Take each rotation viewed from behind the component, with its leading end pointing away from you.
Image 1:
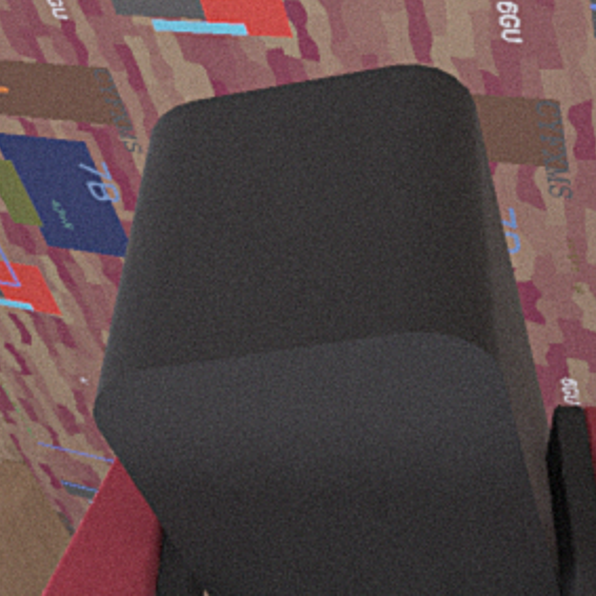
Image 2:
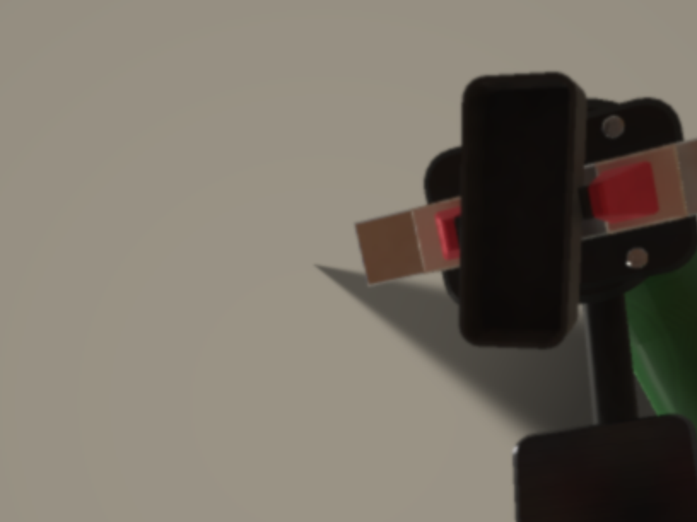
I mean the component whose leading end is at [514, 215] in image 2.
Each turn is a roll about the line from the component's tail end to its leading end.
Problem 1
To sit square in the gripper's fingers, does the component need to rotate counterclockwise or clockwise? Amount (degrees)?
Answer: clockwise, 13°

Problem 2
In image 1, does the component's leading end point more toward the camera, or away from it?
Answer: away

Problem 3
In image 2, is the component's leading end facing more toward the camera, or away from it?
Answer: toward
